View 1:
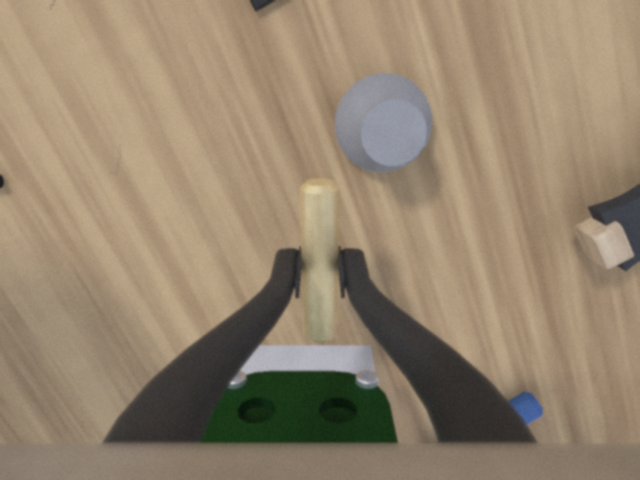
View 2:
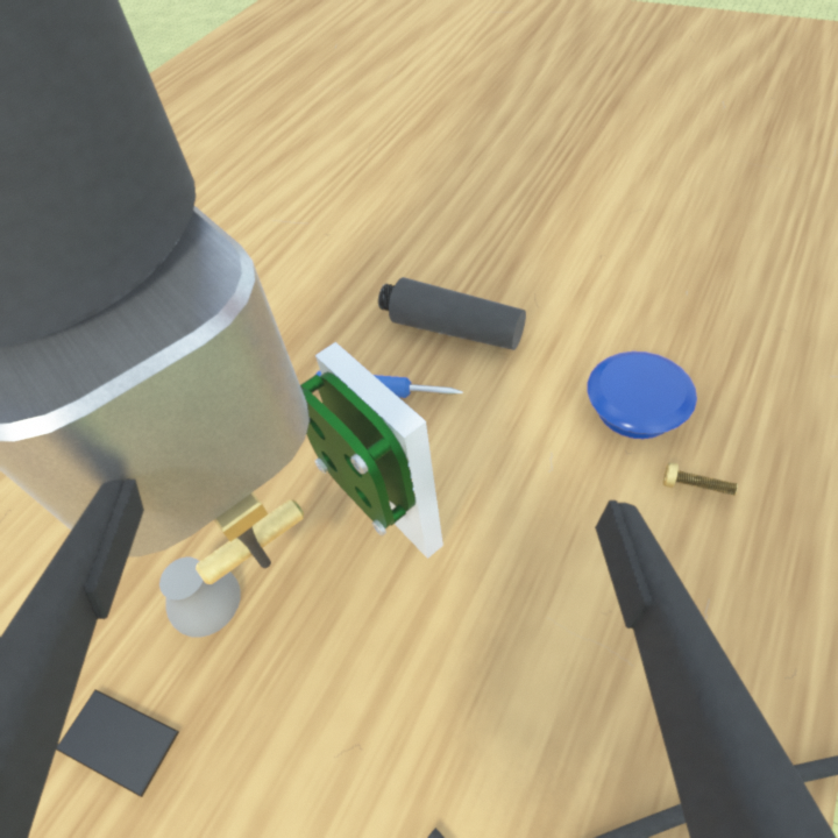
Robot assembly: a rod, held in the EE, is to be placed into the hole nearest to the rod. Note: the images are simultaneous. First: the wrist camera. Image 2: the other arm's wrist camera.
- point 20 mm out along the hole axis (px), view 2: [287, 491]
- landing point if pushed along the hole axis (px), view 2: [339, 476]
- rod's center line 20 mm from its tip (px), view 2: [255, 538]
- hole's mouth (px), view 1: [338, 409]
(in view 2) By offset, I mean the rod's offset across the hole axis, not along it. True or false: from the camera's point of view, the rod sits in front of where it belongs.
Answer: False
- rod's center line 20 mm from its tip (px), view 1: [320, 269]
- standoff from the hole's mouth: 19.8 mm
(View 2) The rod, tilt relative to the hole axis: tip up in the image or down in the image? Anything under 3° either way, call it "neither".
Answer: neither
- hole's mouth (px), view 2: [329, 461]
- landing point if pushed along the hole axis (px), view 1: [320, 395]
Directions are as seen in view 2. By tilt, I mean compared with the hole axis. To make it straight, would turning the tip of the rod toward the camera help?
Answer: Yes
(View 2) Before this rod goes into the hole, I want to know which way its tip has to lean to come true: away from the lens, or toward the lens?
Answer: Toward the lens
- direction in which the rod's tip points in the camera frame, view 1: [0.00, 0.92, 0.39]
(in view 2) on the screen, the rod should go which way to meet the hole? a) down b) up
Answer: b
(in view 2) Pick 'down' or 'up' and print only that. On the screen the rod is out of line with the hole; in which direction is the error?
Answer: down
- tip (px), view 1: [320, 335]
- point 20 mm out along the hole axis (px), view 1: [339, 346]
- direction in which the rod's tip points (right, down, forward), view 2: [0.76, -0.53, 0.38]
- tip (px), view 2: [298, 507]
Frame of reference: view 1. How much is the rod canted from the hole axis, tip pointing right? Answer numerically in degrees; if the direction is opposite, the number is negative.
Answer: 0
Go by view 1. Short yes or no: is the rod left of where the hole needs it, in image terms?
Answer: Yes
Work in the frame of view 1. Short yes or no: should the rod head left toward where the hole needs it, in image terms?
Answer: No
